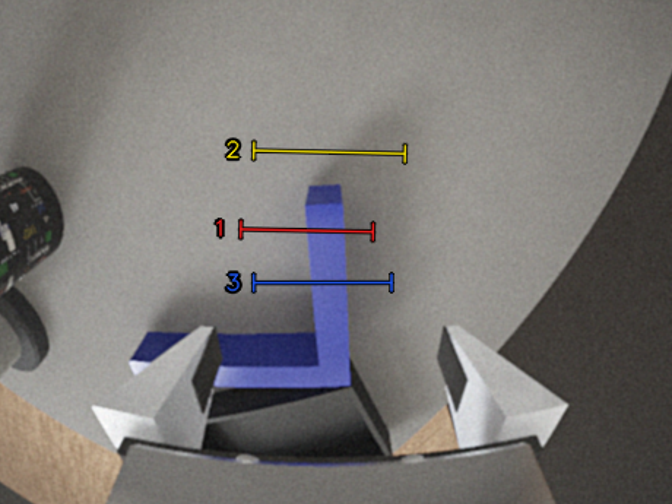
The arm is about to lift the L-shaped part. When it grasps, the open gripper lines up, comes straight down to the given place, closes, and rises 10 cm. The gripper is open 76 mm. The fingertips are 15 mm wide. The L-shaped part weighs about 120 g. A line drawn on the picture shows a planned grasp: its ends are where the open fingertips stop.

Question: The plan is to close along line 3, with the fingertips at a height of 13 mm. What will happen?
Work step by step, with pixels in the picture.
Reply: Open fingertips: (253, 282) and (391, 282)
Way in: clear.
The fingers overlap it by 19 mm from their tips.
Width at the pads: 17 mm
Once gripped, the pads press on it head-on.
Weight: about 120 g
Center of mass: (270, 331), 46 mm horizontally from the middle of where it's gripped
The pads can hold that.
Answer: It's held firmly, and lifts cleanly.
